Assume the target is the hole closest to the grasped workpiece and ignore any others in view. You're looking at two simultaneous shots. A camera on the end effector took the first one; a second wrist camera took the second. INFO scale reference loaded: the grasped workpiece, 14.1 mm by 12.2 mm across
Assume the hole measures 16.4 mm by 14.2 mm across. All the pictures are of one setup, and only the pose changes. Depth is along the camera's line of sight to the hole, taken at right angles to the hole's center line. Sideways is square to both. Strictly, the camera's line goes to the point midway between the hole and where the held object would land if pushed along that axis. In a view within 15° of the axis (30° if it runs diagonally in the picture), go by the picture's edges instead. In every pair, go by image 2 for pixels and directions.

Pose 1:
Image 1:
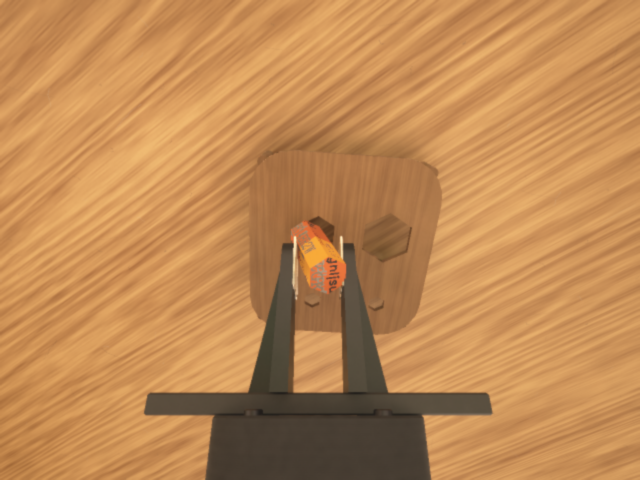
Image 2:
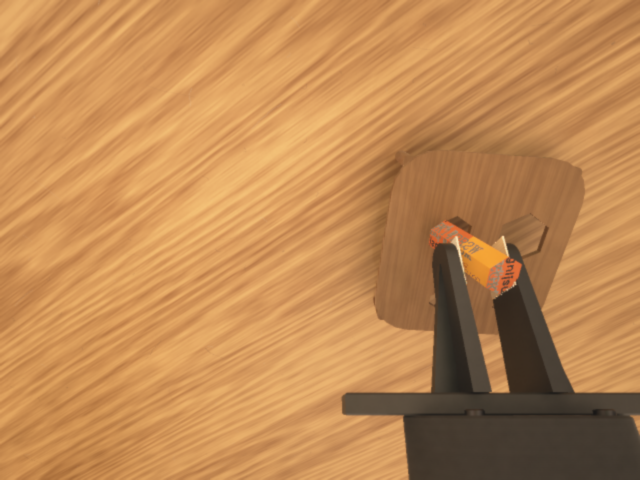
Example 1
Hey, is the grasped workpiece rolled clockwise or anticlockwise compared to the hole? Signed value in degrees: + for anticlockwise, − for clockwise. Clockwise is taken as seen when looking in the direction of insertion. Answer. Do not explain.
+3.9

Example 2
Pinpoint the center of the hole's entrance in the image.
[453, 234]

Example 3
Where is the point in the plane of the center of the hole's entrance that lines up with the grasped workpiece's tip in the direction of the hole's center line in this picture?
[441, 234]

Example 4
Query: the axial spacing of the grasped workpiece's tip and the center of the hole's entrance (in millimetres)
2 mm

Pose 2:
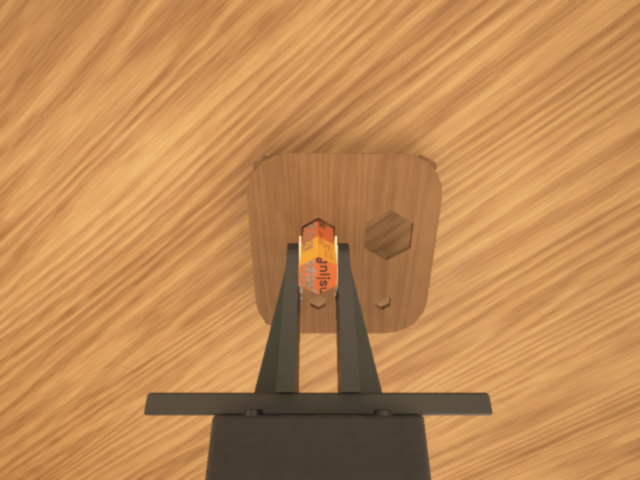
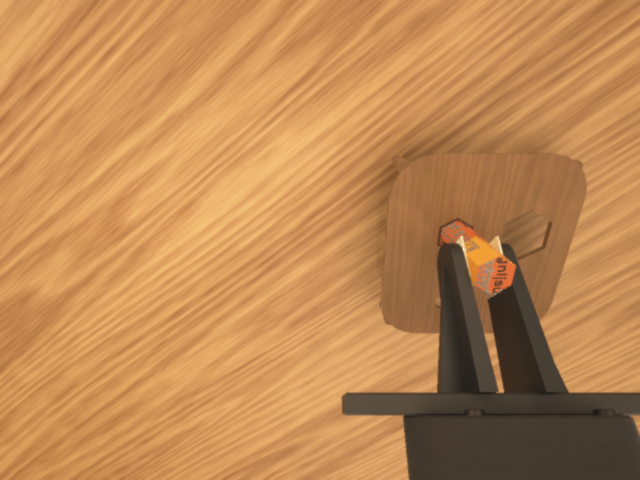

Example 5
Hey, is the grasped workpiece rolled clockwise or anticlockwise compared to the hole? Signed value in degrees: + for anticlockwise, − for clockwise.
0.0

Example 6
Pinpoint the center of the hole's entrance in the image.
[455, 235]

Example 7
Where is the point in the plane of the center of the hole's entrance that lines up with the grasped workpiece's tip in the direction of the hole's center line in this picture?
[455, 235]

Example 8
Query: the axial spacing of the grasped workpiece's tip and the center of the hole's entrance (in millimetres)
0 mm

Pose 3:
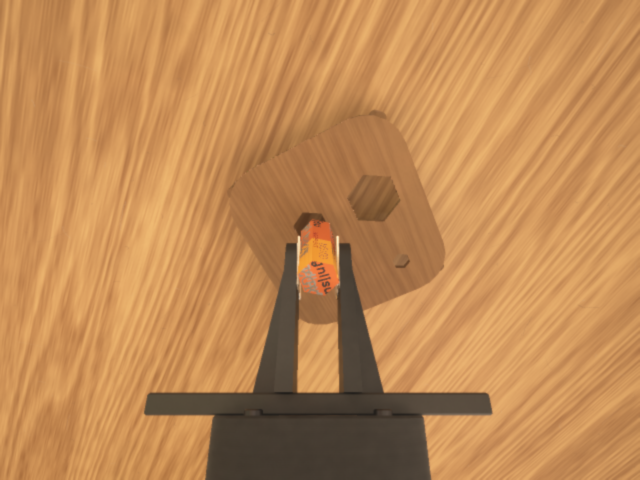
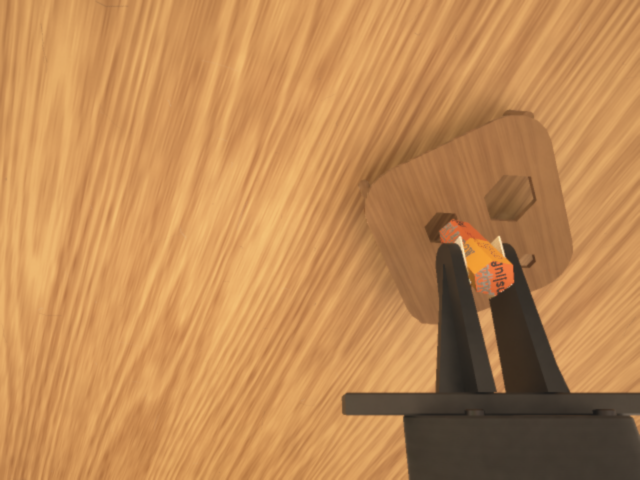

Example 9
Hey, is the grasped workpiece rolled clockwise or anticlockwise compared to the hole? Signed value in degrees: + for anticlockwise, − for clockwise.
-9.2

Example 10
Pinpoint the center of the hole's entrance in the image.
[442, 228]

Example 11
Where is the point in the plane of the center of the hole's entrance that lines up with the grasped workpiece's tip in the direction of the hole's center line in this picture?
[449, 228]

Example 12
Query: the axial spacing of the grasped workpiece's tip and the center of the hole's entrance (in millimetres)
7 mm

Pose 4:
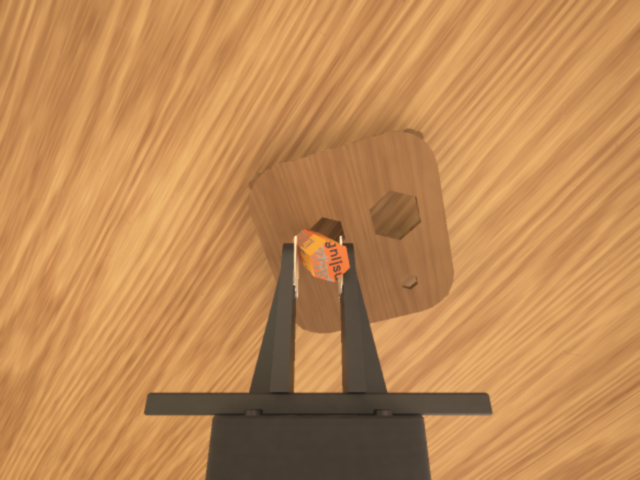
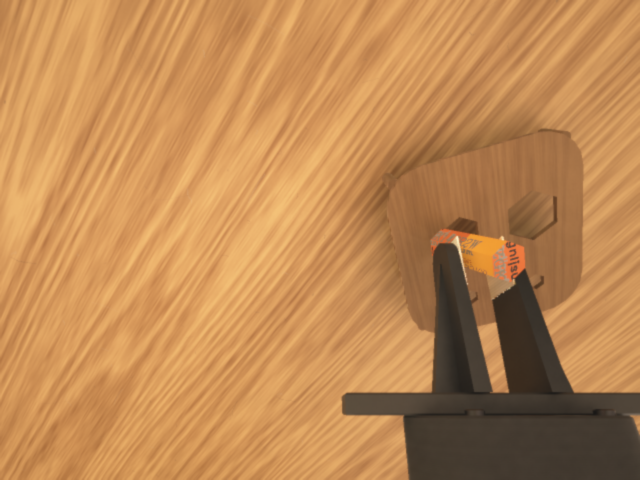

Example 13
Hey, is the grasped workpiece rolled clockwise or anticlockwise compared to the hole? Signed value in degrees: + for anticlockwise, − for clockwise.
-6.4

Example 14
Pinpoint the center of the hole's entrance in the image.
[461, 234]

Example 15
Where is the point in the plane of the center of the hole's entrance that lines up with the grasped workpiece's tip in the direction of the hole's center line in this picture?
[440, 240]

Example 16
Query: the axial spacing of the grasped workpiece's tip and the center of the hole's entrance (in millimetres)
4 mm

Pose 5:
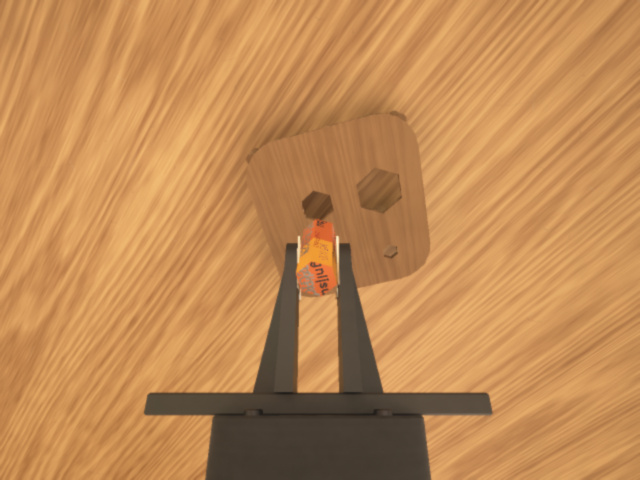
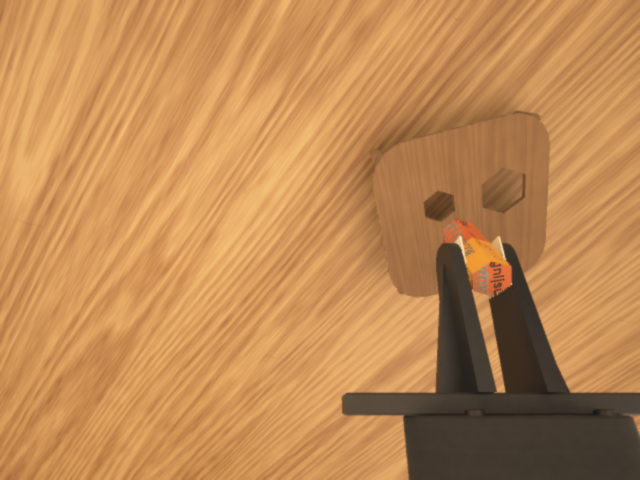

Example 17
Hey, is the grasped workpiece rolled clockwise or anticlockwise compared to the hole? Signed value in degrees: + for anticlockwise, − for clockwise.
-0.4

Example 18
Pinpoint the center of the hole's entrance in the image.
[439, 206]

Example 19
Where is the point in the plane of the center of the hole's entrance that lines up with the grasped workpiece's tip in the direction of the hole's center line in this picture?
[439, 214]

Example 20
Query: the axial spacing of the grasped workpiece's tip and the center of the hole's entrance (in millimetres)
23 mm
